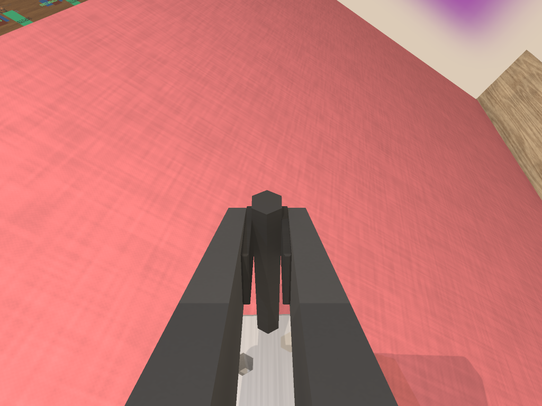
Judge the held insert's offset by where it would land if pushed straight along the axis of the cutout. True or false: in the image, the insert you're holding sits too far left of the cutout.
False
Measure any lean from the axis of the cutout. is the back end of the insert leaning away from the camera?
no
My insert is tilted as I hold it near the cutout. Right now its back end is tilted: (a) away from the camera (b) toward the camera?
b
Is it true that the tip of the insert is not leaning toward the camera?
Yes
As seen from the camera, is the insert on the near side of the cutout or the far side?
far
